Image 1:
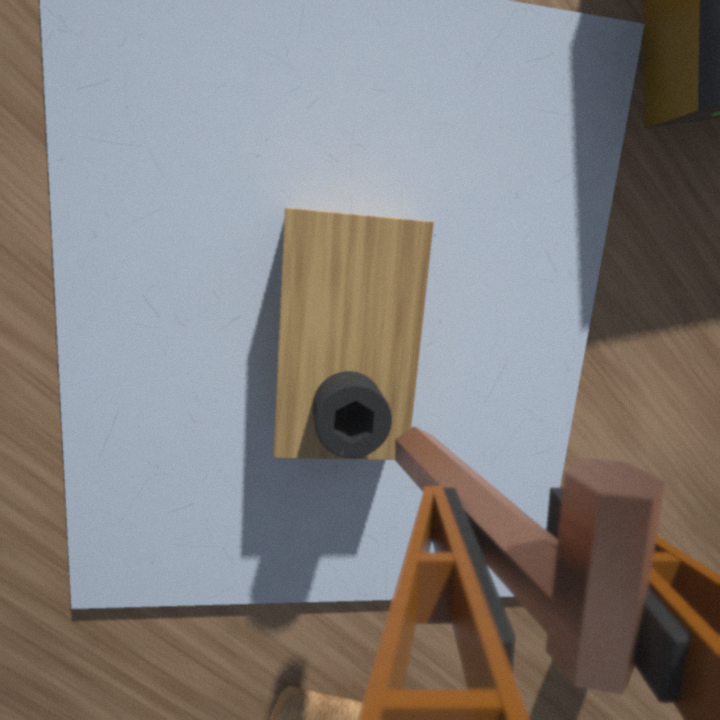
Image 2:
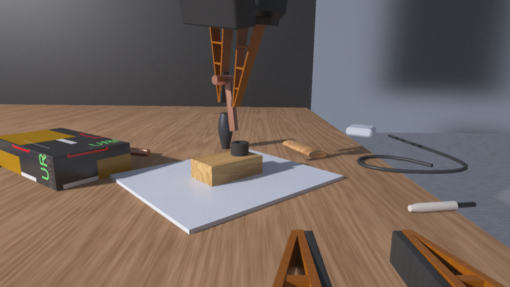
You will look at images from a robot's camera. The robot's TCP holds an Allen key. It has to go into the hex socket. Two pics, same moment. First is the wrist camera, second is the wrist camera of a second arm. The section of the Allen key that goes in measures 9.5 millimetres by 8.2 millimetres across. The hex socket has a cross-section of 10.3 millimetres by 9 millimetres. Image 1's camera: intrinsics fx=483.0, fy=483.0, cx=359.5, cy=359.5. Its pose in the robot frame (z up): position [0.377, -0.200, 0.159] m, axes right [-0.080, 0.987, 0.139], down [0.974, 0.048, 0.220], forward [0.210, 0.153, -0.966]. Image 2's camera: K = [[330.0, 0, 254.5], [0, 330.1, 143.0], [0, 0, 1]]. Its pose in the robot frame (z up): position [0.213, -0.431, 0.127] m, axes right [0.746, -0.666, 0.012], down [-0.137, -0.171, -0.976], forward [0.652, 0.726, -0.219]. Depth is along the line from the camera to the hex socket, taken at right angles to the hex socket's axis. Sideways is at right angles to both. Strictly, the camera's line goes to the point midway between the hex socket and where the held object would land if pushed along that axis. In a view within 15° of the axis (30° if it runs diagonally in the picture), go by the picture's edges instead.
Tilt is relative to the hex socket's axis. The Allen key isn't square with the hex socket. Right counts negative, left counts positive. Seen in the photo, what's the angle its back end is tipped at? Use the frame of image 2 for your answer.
6°
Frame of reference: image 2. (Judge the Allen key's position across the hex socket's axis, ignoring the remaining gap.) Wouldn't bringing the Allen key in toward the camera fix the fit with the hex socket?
Yes
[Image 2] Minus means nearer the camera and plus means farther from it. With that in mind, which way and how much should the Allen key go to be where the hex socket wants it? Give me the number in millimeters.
-9.7 mm
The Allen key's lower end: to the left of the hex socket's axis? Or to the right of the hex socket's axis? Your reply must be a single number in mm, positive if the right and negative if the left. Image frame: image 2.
-5.8
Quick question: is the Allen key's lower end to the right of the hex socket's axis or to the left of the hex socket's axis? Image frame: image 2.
left
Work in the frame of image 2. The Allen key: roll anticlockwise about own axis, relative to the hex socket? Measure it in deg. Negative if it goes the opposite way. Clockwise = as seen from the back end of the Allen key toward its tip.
5
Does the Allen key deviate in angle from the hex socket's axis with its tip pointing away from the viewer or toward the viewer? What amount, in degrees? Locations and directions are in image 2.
7° toward
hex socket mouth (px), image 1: [354, 422]
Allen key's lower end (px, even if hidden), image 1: [412, 446]
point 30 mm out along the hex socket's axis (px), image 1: [377, 485]
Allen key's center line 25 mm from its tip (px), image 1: [473, 506]
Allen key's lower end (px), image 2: [233, 131]
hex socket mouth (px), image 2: [239, 142]
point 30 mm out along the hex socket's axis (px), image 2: [239, 111]
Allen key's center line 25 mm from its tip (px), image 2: [231, 106]
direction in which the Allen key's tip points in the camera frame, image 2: [0.10, 0.99, 0.10]
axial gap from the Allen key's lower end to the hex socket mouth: 9.4 mm
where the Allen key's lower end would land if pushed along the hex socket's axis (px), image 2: [234, 140]
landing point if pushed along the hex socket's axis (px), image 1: [402, 430]
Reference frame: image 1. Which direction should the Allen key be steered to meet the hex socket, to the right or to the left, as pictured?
It should be steered to the left.
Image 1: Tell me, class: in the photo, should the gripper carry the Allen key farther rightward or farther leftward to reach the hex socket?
It should carry it farther leftward.
